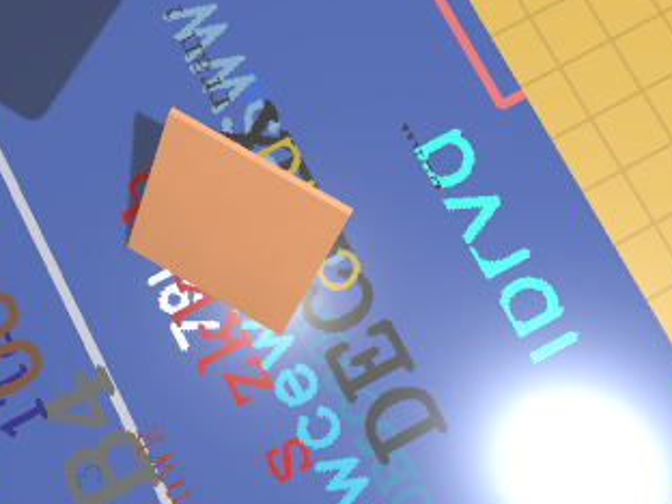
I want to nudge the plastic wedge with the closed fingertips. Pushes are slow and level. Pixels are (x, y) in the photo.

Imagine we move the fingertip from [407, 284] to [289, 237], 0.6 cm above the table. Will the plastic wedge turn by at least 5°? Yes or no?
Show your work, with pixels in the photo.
In the photo, it goes mostly left.
The center of mass is at [242, 215]. Projected to the push's height, it's at [244, 219].
The push's line passes through the center of mass.
Pushing left, through the center of mass, slides it with almost no turn.
Answer: No
